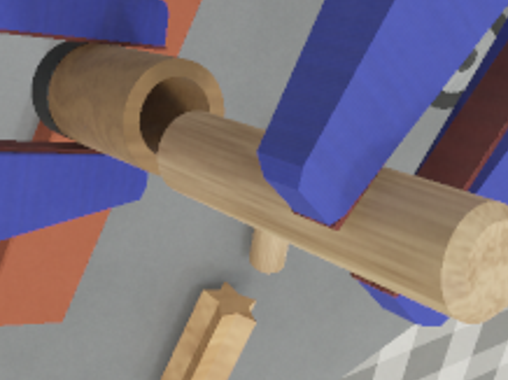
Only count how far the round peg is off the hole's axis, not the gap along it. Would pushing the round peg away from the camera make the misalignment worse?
No
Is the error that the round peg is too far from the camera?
No
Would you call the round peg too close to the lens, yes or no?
Yes
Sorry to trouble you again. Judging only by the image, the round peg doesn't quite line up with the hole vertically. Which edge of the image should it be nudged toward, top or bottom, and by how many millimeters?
Top, 3.3 mm
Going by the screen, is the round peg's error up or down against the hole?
The error is down on the screen.
